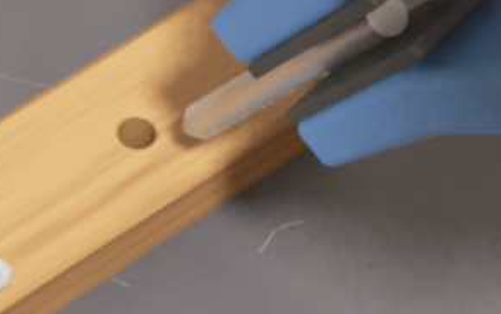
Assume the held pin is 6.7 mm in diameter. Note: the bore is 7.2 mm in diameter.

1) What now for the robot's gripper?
Swing the held pin's top 20° left and 12° away from the camera, pivoting on its tip. Shift the held pin 9.2 mm left and 2.4 mm away from the camera. Then push it straight in.
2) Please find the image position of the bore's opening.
[137, 131]
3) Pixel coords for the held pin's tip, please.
[191, 126]
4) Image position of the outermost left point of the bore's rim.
[118, 127]
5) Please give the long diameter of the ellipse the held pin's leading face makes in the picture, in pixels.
20 px
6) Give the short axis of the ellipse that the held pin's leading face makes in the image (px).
18 px
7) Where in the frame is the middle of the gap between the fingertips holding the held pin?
[317, 53]
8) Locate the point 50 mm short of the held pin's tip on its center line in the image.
[335, 43]
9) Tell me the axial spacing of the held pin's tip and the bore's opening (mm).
9.5 mm
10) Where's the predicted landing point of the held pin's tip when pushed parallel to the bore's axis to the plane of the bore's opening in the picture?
[183, 153]
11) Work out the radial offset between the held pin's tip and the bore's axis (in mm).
9.5 mm
